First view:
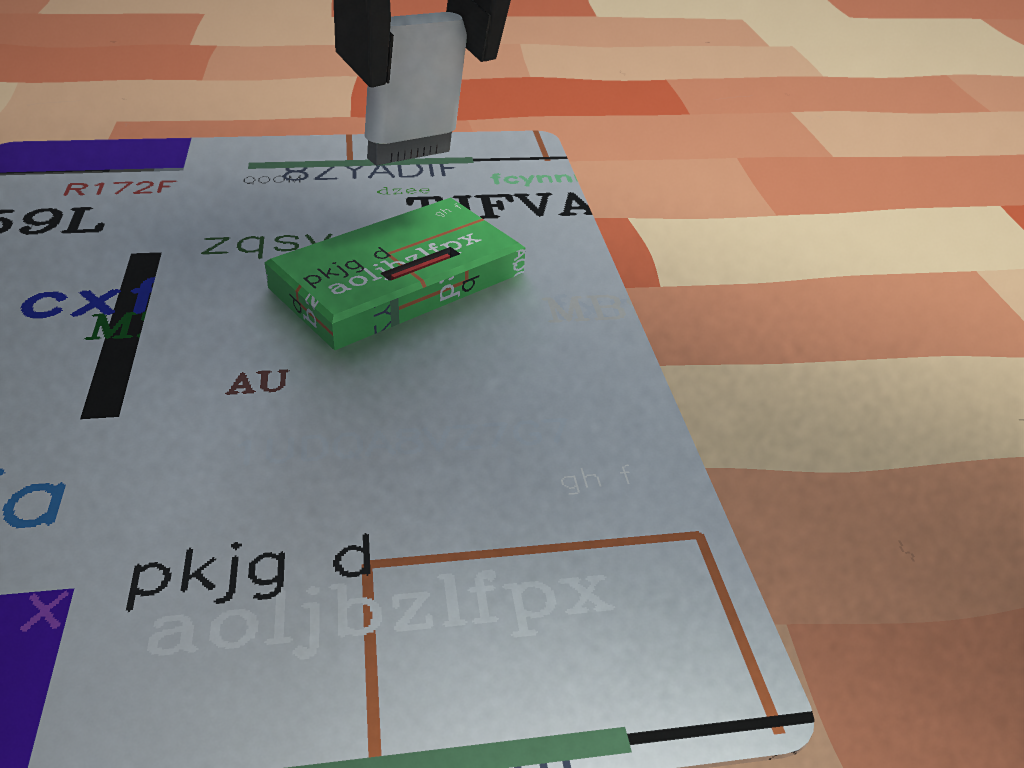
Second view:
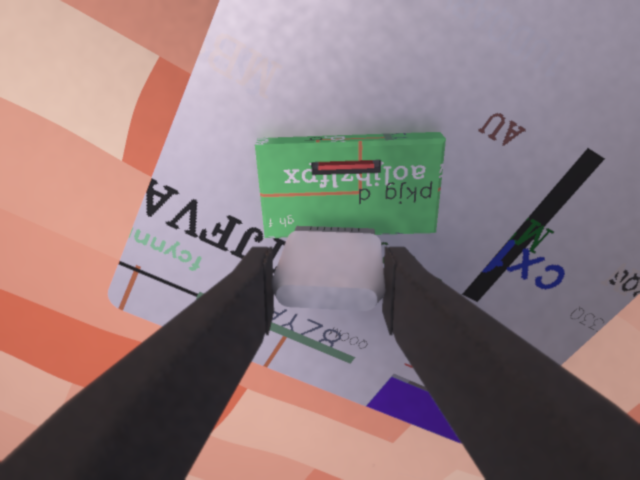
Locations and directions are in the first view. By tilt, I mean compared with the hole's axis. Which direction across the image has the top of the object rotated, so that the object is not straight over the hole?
Right

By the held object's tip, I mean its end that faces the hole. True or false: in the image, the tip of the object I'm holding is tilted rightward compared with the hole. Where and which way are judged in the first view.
False

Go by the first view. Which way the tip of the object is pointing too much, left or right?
It points too much to the left.

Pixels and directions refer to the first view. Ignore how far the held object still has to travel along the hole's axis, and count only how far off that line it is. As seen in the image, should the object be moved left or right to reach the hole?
Right

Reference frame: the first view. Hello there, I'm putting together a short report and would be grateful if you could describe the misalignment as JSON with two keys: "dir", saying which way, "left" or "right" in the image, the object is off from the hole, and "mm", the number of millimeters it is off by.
{"dir": "left", "mm": 3.5}

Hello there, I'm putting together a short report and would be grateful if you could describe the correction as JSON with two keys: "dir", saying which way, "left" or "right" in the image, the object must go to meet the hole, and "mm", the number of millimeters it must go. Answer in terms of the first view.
{"dir": "right", "mm": 3.5}

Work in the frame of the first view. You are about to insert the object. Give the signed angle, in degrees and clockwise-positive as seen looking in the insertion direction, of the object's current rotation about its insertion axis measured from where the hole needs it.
+2°

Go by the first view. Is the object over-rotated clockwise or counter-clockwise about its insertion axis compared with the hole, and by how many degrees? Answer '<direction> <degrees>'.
clockwise 2

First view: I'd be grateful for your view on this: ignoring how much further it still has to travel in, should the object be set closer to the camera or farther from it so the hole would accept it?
closer

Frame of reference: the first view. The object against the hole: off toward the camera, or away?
away
